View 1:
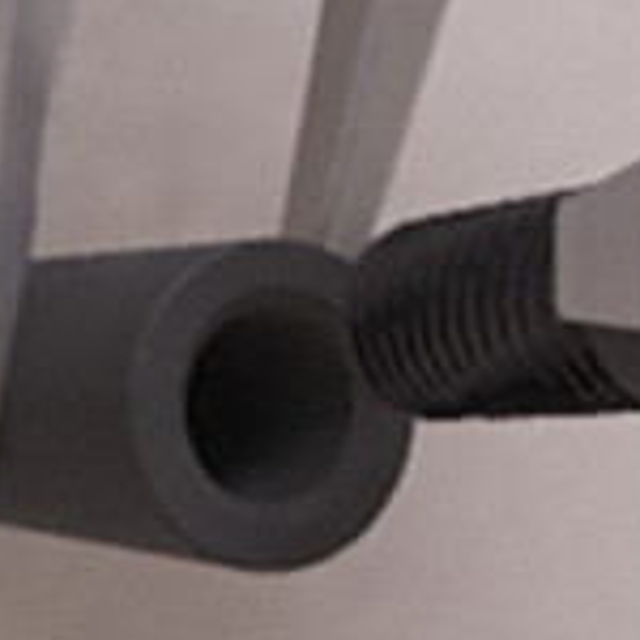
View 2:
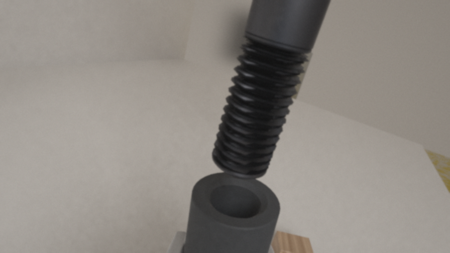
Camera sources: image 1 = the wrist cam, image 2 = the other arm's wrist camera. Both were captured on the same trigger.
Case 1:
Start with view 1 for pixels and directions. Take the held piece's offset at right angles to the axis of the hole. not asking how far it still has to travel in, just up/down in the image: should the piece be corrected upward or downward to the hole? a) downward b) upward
a
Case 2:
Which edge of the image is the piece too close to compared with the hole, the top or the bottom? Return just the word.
top
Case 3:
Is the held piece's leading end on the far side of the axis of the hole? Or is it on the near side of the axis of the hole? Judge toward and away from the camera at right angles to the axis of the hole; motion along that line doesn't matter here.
far side
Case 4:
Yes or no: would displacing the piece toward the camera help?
Yes
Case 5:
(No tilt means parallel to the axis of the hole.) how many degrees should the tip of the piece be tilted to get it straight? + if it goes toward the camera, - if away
+5°
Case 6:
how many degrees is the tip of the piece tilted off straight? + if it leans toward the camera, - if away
-5°
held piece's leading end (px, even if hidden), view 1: [422, 321]
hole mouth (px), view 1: [280, 406]
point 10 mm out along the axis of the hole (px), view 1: [345, 409]
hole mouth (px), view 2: [236, 196]
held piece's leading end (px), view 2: [239, 162]
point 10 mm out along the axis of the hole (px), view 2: [242, 169]
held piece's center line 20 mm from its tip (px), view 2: [260, 93]
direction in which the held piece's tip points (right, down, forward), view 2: [-0.24, 0.88, 0.41]
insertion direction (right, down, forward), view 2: [-0.16, 0.91, 0.38]
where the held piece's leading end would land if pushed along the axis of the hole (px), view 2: [229, 210]
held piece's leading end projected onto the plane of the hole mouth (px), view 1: [312, 323]
